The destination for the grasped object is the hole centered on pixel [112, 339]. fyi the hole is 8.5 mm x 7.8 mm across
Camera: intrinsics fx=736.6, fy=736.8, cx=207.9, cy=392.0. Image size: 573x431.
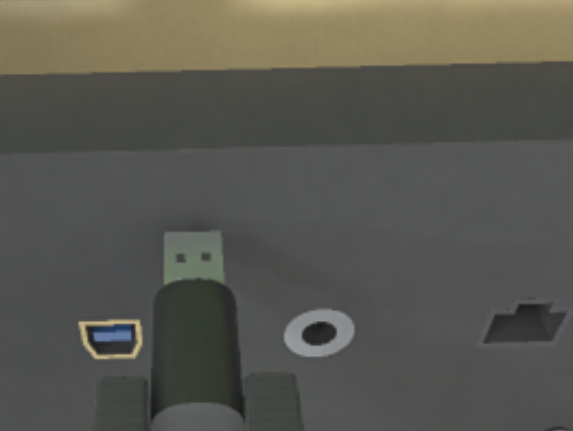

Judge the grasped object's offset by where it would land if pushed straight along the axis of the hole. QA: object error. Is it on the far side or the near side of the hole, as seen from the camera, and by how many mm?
Near side, 23.6 mm
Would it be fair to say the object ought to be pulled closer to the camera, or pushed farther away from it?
pushed
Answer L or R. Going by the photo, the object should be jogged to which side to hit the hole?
L
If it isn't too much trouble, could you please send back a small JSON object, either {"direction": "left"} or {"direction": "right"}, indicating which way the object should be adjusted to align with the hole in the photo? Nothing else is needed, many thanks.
{"direction": "left"}
